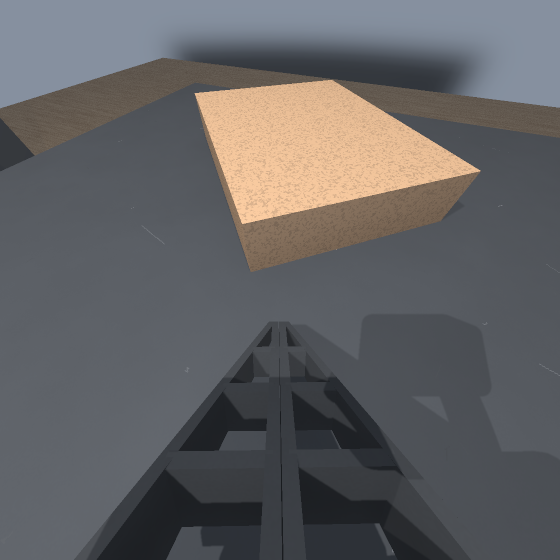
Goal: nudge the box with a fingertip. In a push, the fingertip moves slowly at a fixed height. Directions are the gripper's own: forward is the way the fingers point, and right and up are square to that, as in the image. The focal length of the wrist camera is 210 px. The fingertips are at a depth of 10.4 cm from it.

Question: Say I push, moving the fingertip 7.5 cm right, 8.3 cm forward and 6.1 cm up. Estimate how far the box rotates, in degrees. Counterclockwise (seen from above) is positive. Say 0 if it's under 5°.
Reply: 13

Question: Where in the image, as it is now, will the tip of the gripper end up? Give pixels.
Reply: (374, 199)

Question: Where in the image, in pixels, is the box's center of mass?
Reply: (302, 149)
